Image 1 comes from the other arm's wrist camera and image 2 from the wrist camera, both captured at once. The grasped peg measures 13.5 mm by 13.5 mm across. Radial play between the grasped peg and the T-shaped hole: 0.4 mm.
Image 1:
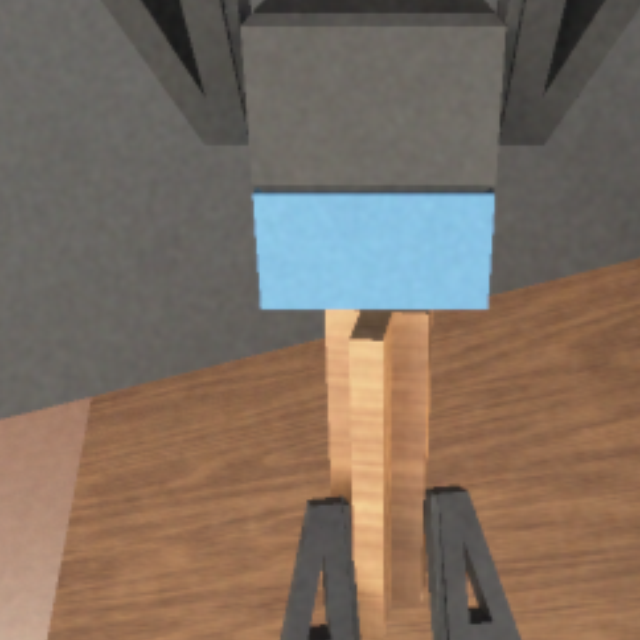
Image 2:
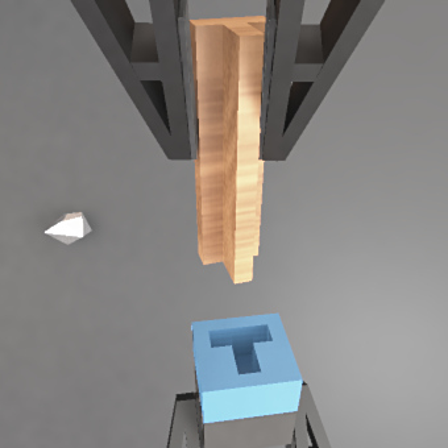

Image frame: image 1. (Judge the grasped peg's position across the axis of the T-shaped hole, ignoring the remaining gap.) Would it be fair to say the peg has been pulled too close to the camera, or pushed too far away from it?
pushed
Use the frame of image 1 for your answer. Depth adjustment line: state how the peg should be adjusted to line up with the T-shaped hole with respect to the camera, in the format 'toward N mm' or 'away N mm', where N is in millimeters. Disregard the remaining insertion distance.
toward 15.6 mm
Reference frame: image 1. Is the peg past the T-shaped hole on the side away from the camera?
Yes
